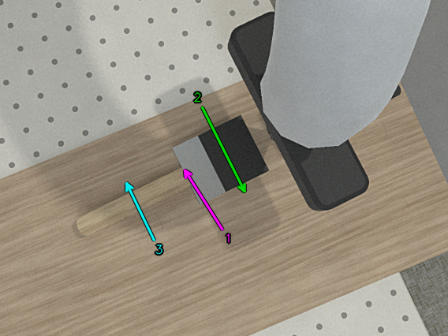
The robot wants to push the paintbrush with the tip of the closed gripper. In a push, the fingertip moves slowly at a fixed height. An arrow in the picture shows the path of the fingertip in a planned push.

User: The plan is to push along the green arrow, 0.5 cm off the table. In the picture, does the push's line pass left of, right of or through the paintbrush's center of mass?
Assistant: Right of it

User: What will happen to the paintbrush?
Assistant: It slides, and turns clockwise by about 35° (seen from above).
